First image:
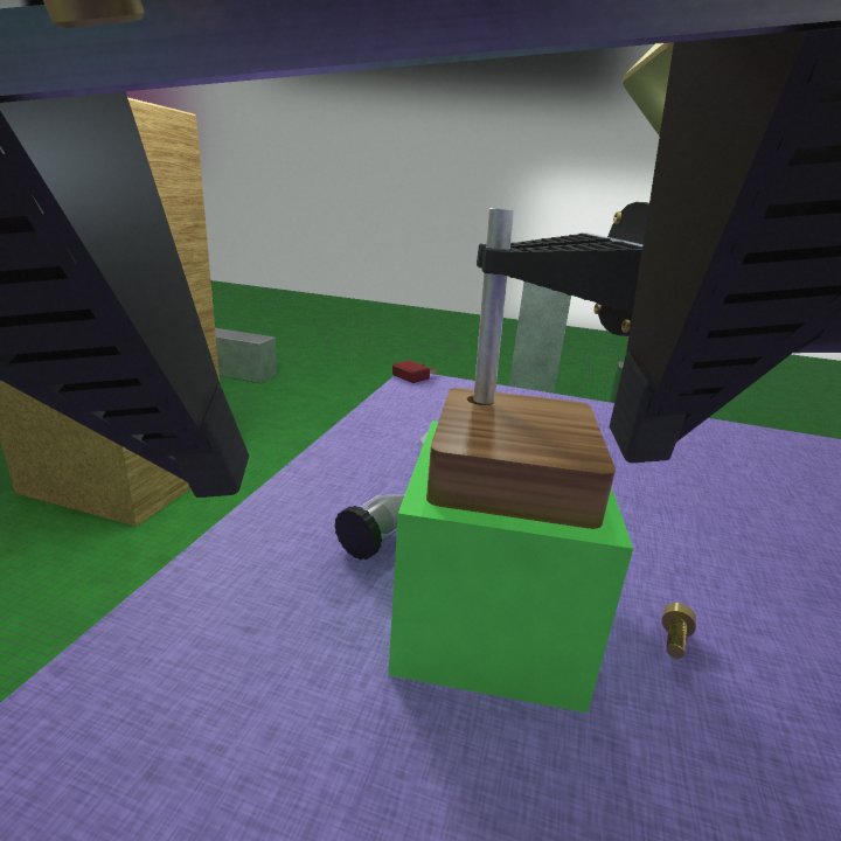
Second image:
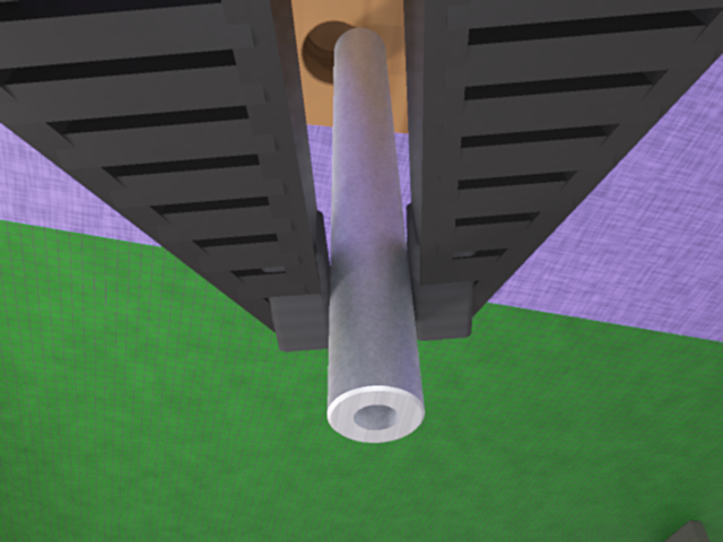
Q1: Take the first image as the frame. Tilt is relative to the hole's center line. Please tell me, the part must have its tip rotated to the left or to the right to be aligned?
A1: To the left.
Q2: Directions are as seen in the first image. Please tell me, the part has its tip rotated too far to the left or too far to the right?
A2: Too far to the right.
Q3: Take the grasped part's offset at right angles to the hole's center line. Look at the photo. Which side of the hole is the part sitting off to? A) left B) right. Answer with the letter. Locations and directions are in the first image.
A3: B
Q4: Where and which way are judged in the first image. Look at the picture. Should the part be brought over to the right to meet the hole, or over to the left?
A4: left
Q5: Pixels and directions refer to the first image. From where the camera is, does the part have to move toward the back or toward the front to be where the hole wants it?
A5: back
